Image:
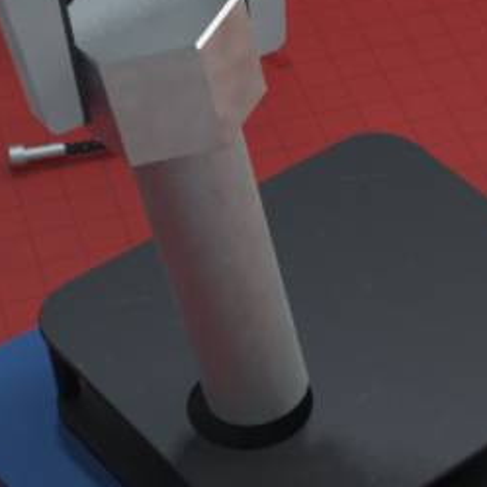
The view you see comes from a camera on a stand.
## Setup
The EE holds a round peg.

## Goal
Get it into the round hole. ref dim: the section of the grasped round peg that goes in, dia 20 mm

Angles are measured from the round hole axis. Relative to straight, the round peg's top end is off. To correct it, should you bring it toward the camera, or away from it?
toward
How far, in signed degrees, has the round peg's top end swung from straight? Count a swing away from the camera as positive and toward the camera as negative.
+2.4°
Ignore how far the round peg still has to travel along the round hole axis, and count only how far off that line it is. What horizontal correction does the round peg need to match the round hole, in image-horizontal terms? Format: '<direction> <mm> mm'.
left 1.6 mm
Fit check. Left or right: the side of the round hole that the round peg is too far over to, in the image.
Right
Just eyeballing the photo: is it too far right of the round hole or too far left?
It's too far right.
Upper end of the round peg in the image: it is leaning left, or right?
left
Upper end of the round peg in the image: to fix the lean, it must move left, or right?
right
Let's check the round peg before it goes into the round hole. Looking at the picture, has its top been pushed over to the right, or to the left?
Left
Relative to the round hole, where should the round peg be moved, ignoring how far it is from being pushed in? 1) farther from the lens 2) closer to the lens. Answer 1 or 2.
2
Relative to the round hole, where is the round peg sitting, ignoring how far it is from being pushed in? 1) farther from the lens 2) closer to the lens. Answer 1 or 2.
1
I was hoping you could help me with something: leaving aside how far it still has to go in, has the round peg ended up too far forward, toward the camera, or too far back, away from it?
back
